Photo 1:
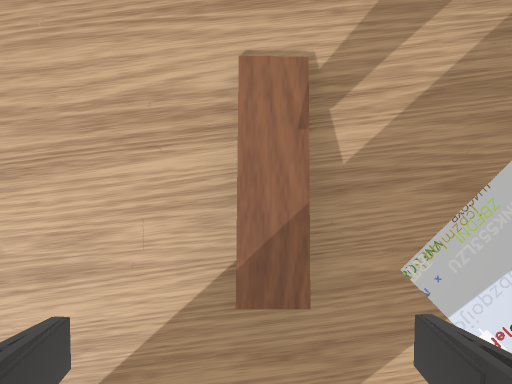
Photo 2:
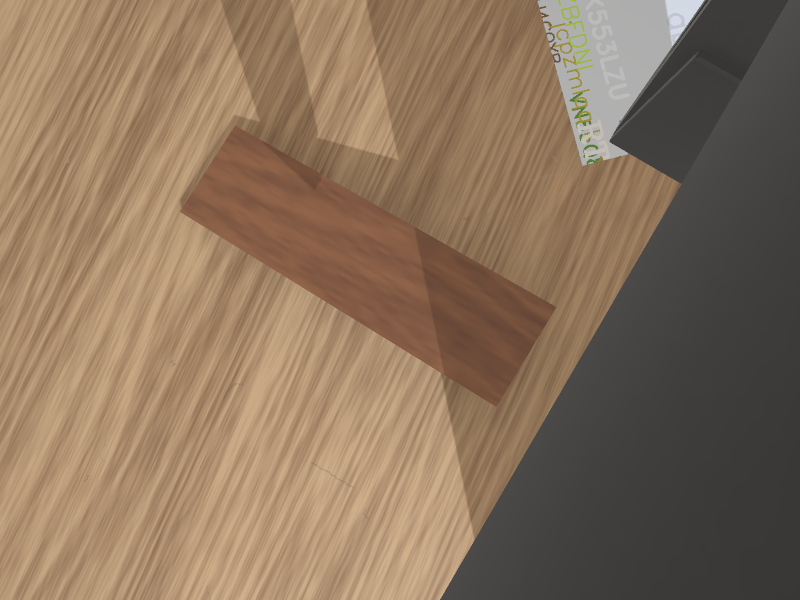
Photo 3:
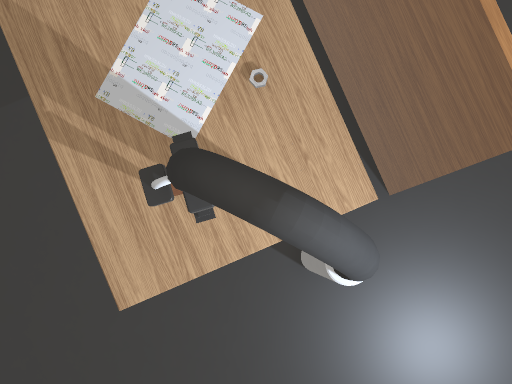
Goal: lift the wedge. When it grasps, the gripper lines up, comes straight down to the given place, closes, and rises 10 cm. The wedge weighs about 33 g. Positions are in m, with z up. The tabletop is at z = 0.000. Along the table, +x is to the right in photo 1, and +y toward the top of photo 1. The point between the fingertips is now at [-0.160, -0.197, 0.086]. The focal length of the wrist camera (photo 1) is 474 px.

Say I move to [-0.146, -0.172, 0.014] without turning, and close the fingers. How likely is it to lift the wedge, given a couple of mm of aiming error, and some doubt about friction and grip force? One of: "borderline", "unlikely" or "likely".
likely
